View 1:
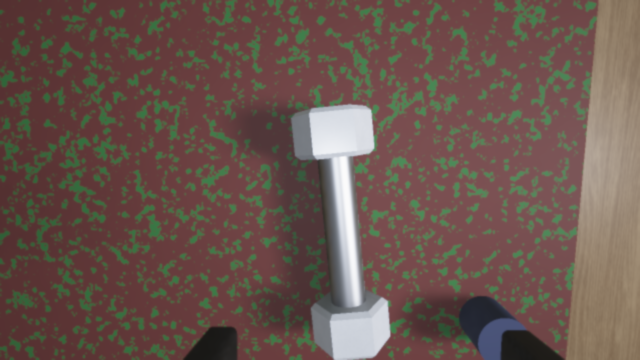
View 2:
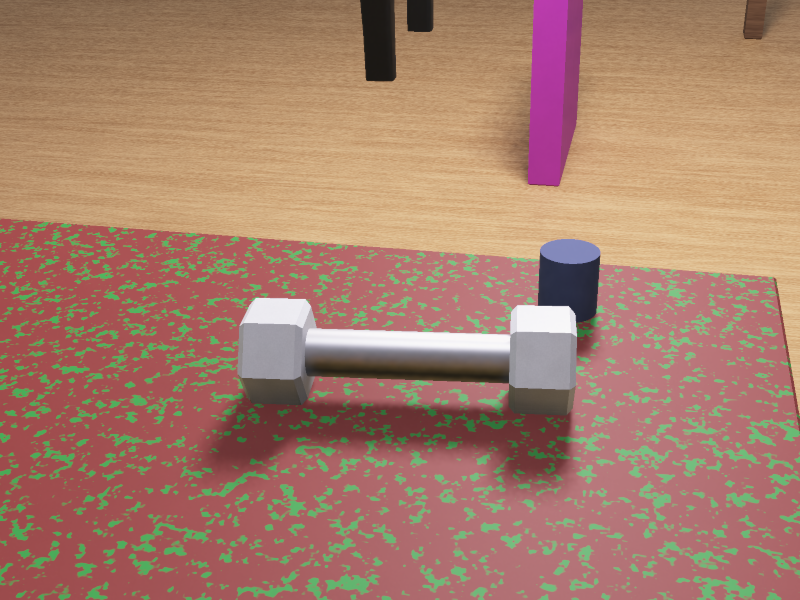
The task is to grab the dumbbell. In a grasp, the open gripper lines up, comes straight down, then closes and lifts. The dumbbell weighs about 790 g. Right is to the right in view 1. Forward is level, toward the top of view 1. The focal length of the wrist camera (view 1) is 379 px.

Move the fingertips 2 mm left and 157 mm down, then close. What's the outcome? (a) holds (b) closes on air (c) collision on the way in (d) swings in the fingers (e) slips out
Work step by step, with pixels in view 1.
Open fingertips: [287, 226] and [395, 227]
Their height above the table: 17 mm
Way in: clear.
The fingers overlap it by 18 mm from their tips.
Width at the pads: 24 mm
Once gripped, the pads press on it about 5° from head-on.
Weight: about 790 g
Center of mass: [341, 229], 1 mm horizontally from the middle of where it's gripped
The pads can hold that.
Answer: a

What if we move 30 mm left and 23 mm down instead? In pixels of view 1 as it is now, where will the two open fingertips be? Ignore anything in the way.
[166, 309] and [382, 312]
